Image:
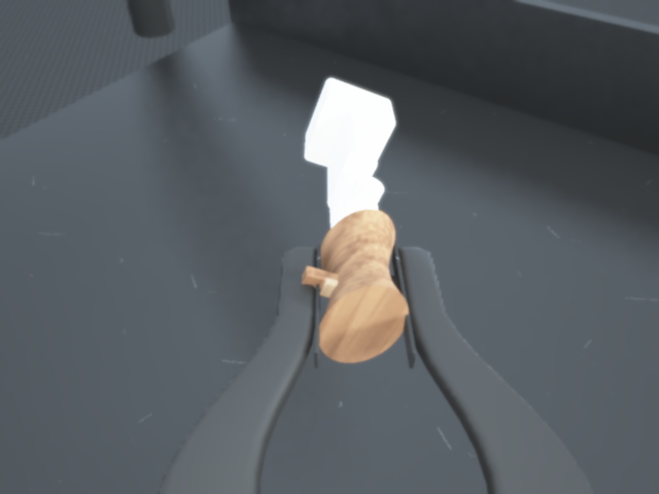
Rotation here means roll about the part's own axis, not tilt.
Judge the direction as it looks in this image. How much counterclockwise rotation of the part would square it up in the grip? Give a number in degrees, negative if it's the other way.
20.5
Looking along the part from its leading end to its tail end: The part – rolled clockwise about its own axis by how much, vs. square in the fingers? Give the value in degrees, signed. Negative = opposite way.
-20.5
